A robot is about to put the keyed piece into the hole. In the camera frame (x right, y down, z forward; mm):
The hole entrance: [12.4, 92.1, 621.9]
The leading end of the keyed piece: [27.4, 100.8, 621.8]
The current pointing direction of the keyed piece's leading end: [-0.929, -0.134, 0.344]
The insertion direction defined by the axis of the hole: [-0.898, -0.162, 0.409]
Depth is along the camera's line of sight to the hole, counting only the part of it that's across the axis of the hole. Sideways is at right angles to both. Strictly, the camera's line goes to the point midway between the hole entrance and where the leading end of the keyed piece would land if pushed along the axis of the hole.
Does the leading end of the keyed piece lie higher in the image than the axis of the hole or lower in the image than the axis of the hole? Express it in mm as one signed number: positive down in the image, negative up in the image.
5

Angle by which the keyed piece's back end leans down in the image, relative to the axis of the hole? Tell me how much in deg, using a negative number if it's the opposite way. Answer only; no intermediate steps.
-3

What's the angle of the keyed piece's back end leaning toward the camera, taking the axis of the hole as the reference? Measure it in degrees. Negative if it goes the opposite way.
-4

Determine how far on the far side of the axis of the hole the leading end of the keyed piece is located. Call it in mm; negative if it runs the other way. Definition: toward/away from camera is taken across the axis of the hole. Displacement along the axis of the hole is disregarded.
7
